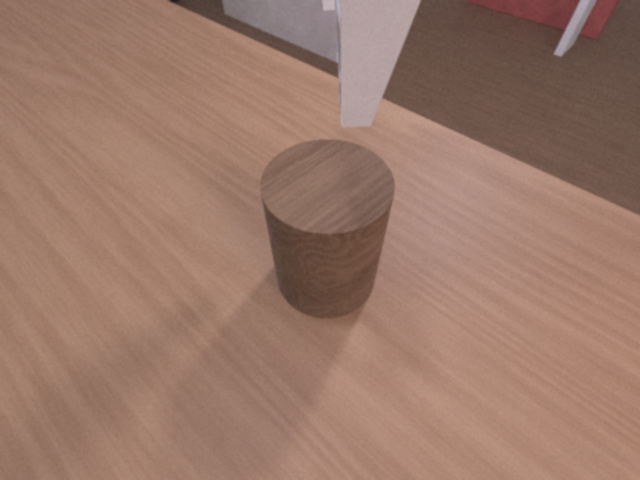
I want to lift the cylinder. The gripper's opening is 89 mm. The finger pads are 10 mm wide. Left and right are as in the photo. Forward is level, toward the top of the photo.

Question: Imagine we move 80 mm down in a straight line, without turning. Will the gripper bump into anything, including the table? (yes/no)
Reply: yes
